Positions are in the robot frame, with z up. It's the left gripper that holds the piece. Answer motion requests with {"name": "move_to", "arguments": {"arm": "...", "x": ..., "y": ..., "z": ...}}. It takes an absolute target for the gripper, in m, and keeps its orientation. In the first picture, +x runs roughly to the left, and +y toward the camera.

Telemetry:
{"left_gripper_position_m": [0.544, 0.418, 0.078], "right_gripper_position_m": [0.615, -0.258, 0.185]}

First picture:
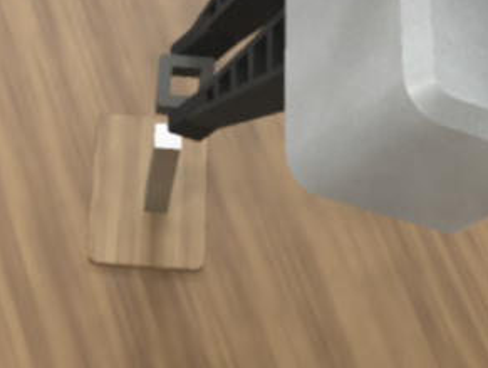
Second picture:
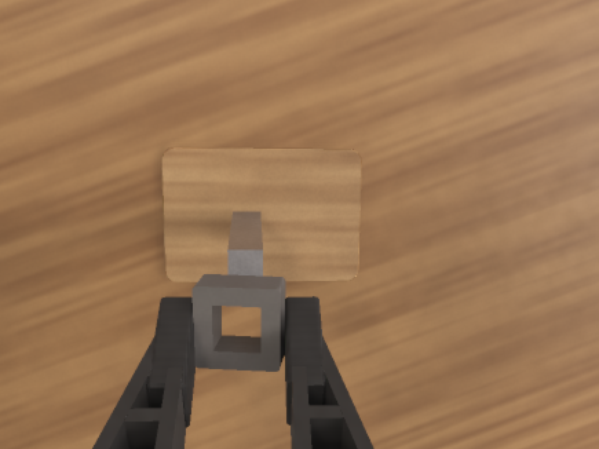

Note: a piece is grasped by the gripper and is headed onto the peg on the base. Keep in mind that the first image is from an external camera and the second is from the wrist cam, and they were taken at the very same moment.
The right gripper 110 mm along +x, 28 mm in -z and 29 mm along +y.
{"name": "move_to", "arguments": {"arm": "right", "x": 0.725, "y": -0.229, "z": 0.157}}
